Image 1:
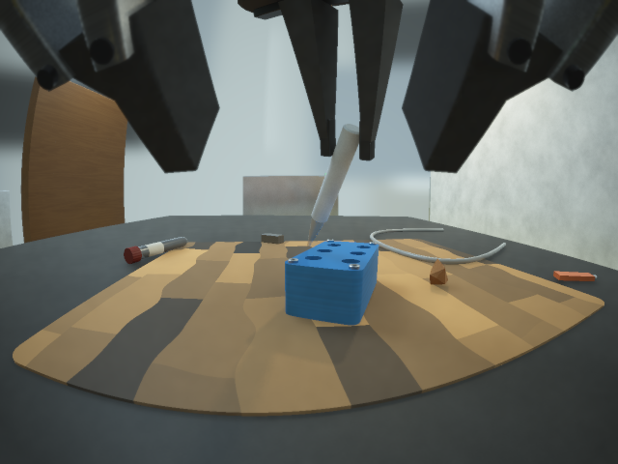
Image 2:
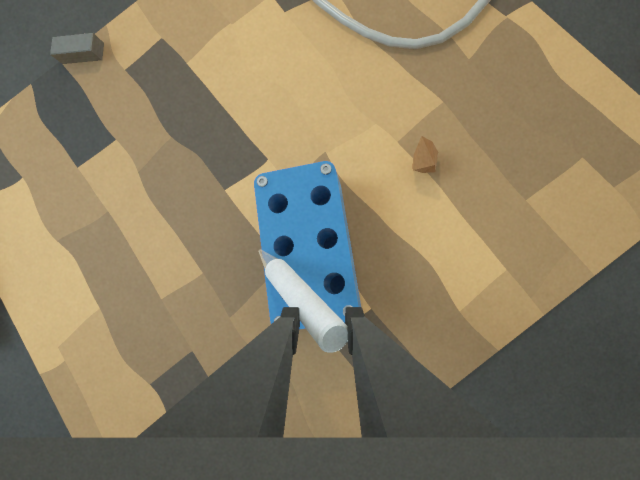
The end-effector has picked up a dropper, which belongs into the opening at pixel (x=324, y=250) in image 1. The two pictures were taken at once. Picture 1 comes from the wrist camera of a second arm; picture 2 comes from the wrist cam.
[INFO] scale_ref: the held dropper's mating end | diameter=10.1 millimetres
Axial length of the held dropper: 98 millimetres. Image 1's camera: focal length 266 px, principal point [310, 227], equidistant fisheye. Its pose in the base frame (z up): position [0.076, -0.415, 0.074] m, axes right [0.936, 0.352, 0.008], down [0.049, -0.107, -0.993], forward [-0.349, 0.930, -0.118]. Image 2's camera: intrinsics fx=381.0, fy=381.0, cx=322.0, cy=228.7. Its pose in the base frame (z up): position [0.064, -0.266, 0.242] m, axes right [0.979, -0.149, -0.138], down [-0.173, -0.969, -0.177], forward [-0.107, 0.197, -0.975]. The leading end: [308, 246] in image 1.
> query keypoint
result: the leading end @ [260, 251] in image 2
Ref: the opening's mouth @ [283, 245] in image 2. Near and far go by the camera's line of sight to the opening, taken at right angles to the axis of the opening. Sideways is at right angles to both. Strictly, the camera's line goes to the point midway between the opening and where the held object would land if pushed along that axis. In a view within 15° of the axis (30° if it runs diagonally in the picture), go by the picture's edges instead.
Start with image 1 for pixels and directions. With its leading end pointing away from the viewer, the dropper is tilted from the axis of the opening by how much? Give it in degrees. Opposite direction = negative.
38
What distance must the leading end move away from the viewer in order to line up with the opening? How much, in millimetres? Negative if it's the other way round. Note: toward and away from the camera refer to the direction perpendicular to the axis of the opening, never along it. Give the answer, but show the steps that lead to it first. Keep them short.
Image 1: leading end at [308, 246], opening at [324, 250]
Image 2: leading end at [260, 251], opening at [283, 245]
Let g be the gap along the axis, d the offset away from image 1's camera, and s the offset to the right in image 1
s ≈ -12.6 mm
In image 1 it looks 3.3 mm out along the axis: 0.98 g + 0.2 d + 0.01 s = 3.3
In image 2 it looks 9.8 mm out along the axis: 0.27 g + 0.81 d - 0.52 s = 9.8
Solving: g = 2.9 mm, d = 3.1 mm
Answer: -3.1
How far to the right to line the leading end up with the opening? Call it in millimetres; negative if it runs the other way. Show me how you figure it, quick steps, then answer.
Leading end at [308, 246], opening at [324, 250]
Gap along the axis ≈ 2.8 mm
Pushed straight in, it lands at [308, 249]
Its miss has a component of 16.7 px to the left
Scale that way ≈ 1.33 px/mm
Offset = 16.7 / 1.33 = 12.6 mm
Answer: 12.6
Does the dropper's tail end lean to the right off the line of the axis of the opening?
yes
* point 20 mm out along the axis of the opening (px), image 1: [325, 224]
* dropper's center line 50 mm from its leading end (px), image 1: [327, 195]
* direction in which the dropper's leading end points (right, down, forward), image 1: [-0.25, 0.68, 0.68]
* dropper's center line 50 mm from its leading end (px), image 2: [289, 284]
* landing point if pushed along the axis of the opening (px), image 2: [261, 251]
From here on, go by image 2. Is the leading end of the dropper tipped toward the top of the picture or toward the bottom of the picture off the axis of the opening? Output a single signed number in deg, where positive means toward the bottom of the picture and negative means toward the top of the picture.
-8
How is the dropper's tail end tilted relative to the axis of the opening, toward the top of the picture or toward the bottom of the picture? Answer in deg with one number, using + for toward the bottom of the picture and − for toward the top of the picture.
8
